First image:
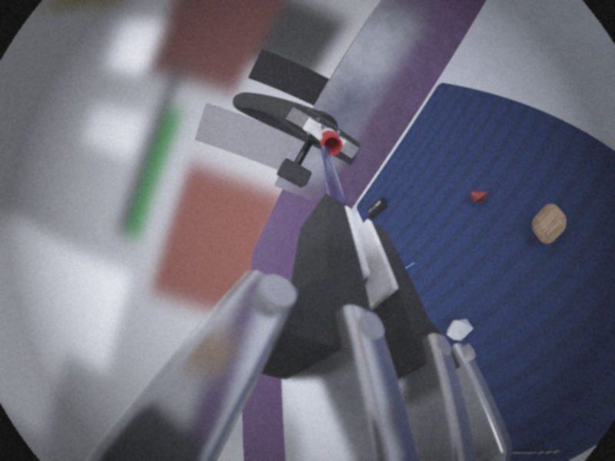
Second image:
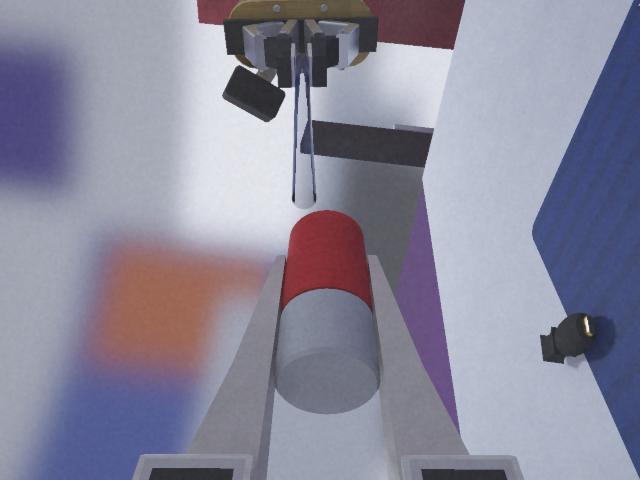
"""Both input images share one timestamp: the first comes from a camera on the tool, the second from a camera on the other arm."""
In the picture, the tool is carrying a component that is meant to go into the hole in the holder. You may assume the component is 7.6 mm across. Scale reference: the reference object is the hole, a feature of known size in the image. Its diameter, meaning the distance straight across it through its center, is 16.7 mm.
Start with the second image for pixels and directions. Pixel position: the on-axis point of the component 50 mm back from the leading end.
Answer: (303,134)
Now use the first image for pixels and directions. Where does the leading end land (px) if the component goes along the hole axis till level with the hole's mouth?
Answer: (323,146)
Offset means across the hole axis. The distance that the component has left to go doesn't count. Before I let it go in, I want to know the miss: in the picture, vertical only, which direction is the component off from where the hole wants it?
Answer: Down
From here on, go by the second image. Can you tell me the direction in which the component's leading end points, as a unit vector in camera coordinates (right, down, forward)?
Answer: [0.04, 0.58, -0.81]
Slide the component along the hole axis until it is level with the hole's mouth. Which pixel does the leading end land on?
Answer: (302,224)
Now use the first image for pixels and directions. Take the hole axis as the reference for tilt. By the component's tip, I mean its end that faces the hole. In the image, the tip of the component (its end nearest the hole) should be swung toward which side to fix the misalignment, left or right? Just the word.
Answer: left
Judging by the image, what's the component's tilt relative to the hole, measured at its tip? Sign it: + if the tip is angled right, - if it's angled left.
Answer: 2°
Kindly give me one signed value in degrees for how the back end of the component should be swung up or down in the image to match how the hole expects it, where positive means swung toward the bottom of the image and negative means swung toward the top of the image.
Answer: +2°
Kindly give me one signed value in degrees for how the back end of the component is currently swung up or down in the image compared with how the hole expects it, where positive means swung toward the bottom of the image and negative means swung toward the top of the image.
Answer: -2°
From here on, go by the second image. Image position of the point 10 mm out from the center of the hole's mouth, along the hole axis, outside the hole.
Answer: (326,222)
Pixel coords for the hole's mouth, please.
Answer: (326,241)
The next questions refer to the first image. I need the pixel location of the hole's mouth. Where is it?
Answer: (332,145)
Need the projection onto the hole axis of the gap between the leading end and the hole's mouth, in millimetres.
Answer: 14.1 mm
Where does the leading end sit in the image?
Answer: (324,149)
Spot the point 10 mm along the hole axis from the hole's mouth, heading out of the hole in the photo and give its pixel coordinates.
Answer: (333,147)
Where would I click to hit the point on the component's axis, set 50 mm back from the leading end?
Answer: (328,163)
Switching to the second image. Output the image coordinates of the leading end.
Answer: (304,198)
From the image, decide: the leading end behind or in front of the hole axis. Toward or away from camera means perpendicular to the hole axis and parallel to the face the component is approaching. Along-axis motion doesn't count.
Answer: In front
